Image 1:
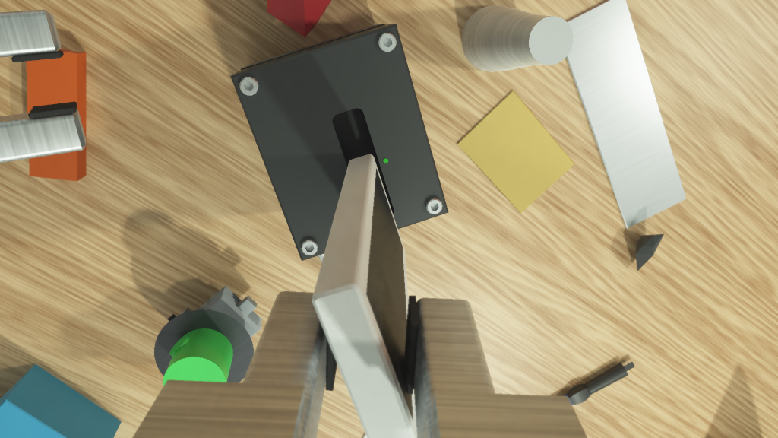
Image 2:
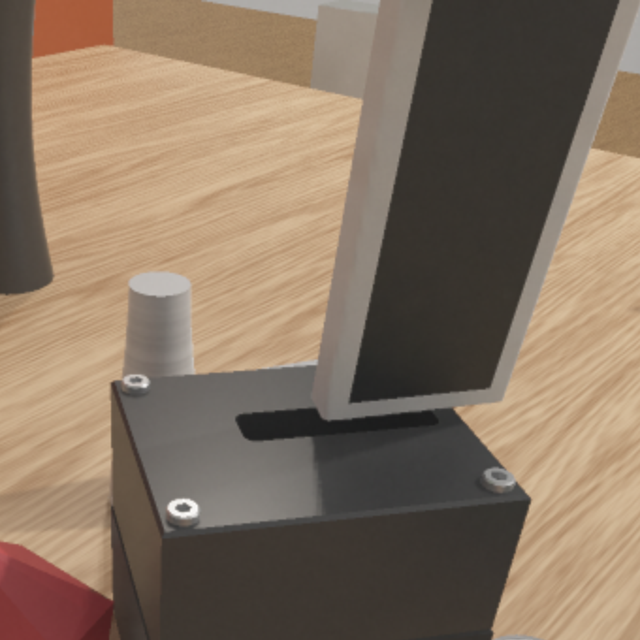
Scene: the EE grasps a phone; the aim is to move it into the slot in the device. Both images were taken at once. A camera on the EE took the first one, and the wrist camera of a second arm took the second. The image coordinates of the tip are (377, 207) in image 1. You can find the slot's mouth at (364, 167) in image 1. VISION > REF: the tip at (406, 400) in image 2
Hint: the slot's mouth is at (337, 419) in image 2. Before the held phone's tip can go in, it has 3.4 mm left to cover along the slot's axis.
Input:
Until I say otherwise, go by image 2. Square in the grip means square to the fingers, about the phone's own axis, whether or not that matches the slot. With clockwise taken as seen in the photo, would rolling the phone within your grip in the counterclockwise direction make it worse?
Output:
Yes
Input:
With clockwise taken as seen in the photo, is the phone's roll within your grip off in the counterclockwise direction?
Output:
Yes
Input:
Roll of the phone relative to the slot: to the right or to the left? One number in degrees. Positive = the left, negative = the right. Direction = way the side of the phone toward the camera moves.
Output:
-0.9
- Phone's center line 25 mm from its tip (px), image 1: (376, 229)
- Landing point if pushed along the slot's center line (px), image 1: (376, 205)
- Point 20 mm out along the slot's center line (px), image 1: (368, 179)
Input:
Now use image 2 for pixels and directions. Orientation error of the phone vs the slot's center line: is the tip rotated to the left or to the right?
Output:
Left
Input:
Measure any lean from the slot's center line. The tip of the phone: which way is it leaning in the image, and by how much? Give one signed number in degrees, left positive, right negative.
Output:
2.7°
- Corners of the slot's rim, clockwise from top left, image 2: (232, 414), (421, 398), (442, 424), (246, 442)
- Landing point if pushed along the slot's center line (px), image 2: (404, 413)
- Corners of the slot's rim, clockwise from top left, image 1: (330, 116), (361, 106), (395, 215), (366, 225)
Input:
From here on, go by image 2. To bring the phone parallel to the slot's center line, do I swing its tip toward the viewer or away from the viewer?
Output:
Toward
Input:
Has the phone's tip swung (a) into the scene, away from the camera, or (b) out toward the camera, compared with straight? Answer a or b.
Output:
a
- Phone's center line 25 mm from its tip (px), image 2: (431, 306)
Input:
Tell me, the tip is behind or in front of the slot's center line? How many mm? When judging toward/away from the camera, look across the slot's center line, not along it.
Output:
7.5 mm behind
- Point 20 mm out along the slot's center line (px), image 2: (348, 340)
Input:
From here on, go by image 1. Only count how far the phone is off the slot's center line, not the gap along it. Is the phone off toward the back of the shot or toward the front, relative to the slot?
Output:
Toward the back
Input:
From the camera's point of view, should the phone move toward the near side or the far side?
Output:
Toward the near side.
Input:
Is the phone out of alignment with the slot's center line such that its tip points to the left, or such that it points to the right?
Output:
Right
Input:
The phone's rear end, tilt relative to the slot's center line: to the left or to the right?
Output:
Left
